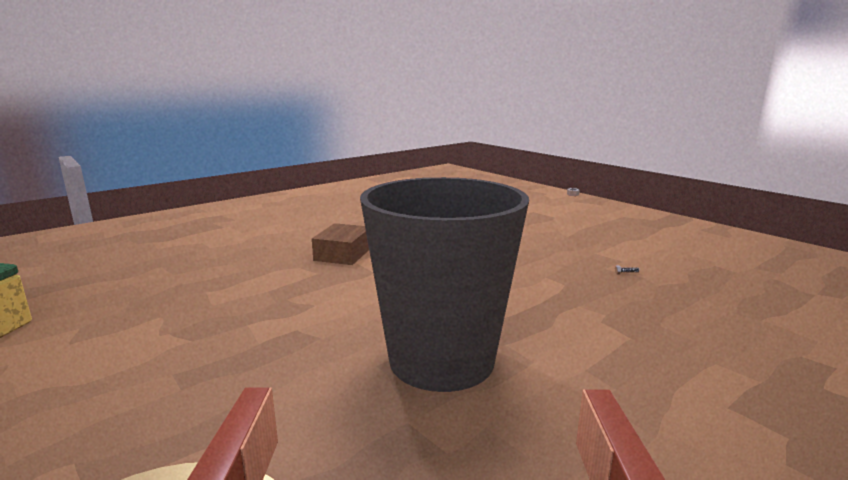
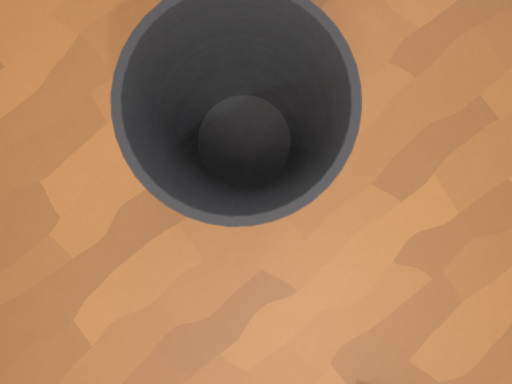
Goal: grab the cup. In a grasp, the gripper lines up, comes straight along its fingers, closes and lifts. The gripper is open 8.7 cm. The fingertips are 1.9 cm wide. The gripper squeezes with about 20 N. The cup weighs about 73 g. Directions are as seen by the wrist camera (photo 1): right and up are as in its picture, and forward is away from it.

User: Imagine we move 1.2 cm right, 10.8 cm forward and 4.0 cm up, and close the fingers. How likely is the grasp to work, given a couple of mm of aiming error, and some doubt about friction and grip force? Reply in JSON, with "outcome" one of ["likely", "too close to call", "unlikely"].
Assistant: {"outcome": "likely"}

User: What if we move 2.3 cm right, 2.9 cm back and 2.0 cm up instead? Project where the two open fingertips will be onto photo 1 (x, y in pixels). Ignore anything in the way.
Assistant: [338, 372] and [718, 374]

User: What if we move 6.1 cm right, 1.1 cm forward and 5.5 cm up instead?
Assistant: [484, 224] and [768, 225]
